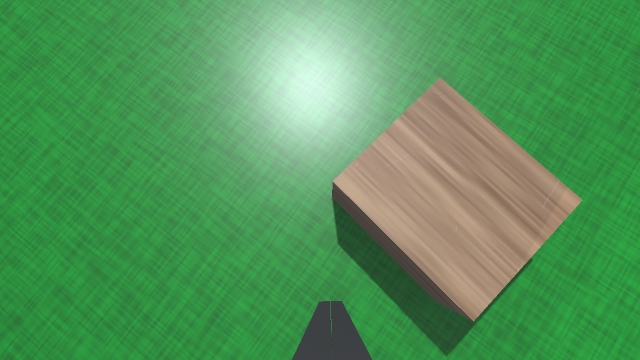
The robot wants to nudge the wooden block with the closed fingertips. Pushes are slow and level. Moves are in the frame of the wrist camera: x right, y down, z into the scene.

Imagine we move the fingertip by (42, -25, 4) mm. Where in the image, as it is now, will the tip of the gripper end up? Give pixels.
(437, 244)

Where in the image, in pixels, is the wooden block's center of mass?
(436, 198)

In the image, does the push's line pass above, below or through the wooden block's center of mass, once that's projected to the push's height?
Below it

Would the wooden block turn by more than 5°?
Yes.

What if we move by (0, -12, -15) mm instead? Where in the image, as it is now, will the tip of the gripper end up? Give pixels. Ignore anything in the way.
(332, 294)
